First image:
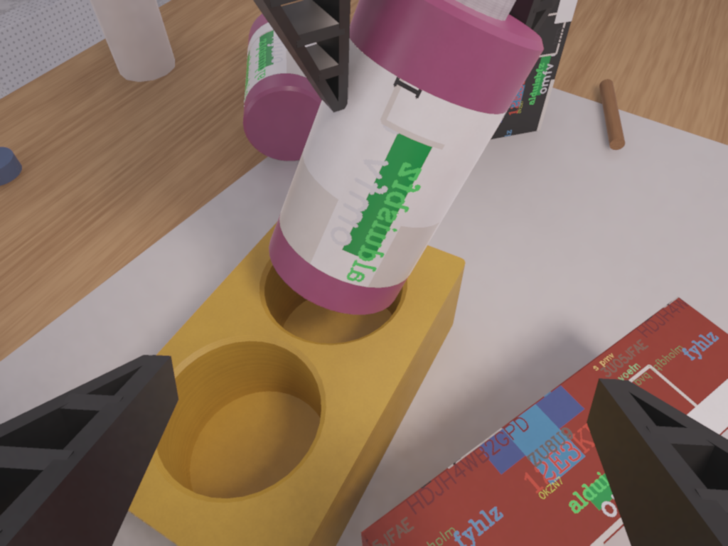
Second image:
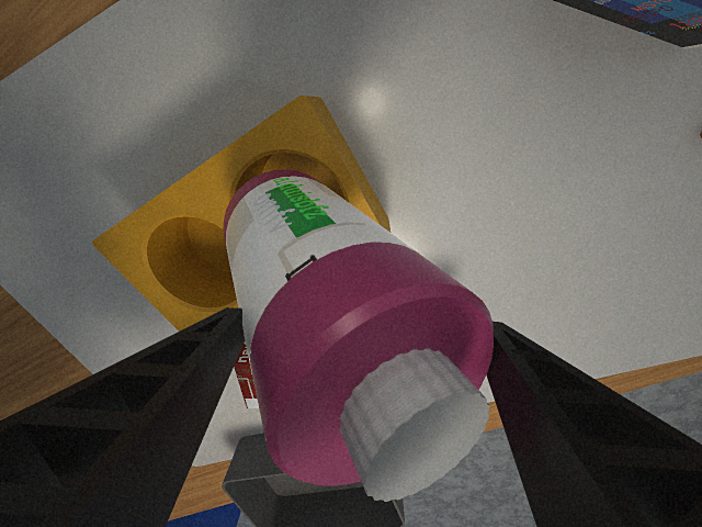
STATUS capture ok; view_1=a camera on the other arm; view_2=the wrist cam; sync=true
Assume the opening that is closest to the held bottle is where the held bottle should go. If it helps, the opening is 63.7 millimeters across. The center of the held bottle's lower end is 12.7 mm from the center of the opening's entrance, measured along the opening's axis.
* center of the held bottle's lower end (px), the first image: [334, 267]
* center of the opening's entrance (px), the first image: [333, 281]
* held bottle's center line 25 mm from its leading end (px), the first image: [355, 222]
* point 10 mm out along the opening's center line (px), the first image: [331, 267]
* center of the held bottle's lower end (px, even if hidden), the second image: [283, 226]
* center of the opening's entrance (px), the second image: [289, 213]
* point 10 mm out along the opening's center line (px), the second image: [285, 219]
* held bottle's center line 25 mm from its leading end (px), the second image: [296, 245]
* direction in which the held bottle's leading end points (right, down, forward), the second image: [-0.40, -0.43, 0.81]
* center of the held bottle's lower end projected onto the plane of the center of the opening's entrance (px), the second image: [289, 218]
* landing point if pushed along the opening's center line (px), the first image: [335, 285]
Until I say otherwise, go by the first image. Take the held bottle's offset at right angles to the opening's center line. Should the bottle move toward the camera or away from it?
away
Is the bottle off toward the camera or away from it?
toward
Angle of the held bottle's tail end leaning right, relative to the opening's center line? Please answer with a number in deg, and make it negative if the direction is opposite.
+25
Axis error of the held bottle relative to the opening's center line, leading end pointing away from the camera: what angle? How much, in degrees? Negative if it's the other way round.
-10
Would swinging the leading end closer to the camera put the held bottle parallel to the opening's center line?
no
